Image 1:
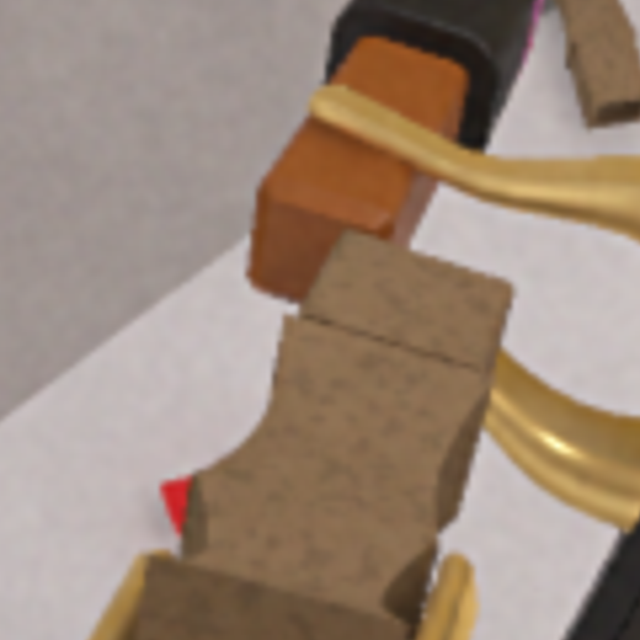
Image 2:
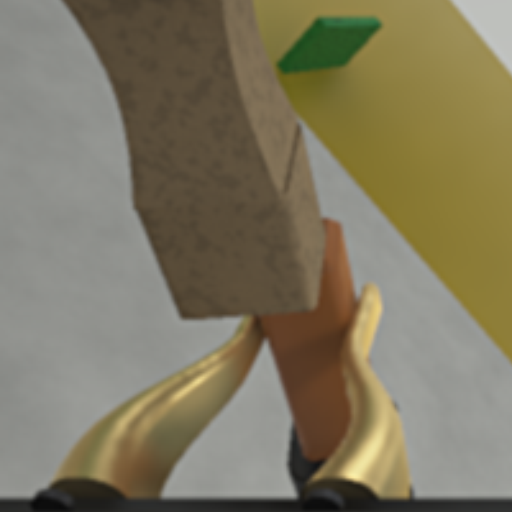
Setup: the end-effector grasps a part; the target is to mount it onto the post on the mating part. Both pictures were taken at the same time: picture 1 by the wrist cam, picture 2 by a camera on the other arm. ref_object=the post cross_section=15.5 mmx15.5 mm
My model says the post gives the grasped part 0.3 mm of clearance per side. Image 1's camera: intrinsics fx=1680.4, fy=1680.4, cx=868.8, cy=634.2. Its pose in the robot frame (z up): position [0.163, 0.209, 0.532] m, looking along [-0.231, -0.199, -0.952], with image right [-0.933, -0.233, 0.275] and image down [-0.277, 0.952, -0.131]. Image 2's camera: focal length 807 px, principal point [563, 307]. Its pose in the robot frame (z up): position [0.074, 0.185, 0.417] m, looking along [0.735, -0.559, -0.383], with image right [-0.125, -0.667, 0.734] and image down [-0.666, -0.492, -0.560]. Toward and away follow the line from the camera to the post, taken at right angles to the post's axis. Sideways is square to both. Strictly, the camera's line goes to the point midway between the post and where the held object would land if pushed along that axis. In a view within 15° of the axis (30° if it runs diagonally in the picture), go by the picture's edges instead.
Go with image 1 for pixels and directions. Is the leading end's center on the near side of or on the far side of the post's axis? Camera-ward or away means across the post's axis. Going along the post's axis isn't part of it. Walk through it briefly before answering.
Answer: Image 1: leading end at [413, 329], post at [315, 258]
Image 2: leading end at [257, 274], post at [292, 239]
Let g be the gap along the axis, d the offset away from image 1's camera, and s the offset to the right in image 1
s ≈ 13.1 mm
In image 1 it looks 1.4 mm out along the axis: 0.49 g + 0.87 d - 0.06 s = 1.4
In image 2 it looks -4.3 mm out along the axis: 0.82 g + 0.26 d - 0.52 s = -4.3
Solving: g = 2.8 mm, d = 1.0 mm
Answer: Far side
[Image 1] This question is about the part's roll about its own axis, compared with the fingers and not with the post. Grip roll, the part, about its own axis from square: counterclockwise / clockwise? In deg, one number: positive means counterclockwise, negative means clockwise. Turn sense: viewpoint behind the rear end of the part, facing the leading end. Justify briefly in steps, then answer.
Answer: Across its leading end, its midline runs from [327, 302] to [498, 355]
Square in the fingers, that would run from [327, 328] to [499, 330]
So it's rolled about 19° clockwise
Answer: -19
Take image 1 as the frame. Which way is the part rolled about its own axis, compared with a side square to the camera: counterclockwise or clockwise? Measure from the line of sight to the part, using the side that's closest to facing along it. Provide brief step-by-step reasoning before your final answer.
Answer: Across its leading end, its midline runs from [327, 302] to [498, 355]
Square to the camera, that would run from [330, 292] to [494, 366]
So it's rolled about 9° counterclockwise
Answer: Counterclockwise
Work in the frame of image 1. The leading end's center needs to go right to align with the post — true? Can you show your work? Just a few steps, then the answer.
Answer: Leading end at [413, 329], post at [315, 258]
Gap along the axis ≈ 2.8 mm
Pushed straight on, it lands at [418, 318]
Its miss has a component of 118.9 px right
Scale that way ≈ 9.07 px/mm
Offset = 118.9 / 9.07 = 13.1 mm
Answer: No
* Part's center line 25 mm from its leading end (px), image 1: [366, 438]
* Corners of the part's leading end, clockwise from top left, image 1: [342, 225], [517, 282], [479, 425], [312, 375]
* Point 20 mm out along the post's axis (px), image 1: [269, 338]
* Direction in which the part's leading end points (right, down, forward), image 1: [-0.02, -0.60, 0.80]
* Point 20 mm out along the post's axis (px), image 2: [266, 137]
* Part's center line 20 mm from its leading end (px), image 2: [224, 167]
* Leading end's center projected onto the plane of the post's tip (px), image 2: [261, 287]
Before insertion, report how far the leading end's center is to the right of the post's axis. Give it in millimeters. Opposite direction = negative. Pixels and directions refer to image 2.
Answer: -6.9
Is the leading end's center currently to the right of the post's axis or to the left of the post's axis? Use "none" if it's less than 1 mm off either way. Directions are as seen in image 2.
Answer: Left
